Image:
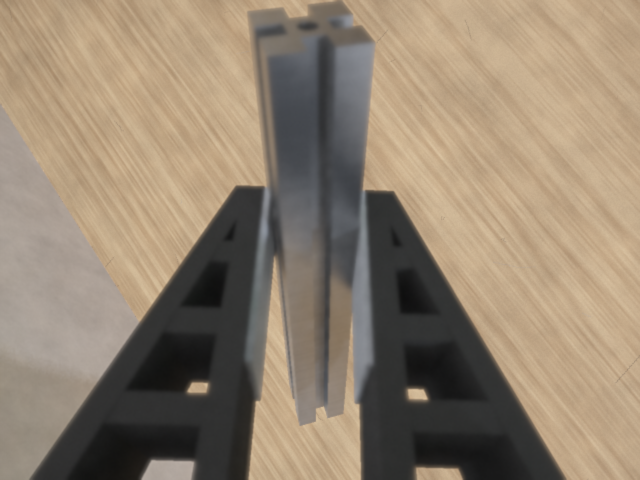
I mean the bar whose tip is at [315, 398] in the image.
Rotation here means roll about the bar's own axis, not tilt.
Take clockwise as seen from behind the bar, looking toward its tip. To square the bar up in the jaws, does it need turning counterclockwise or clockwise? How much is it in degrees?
Clockwise, 17 degrees
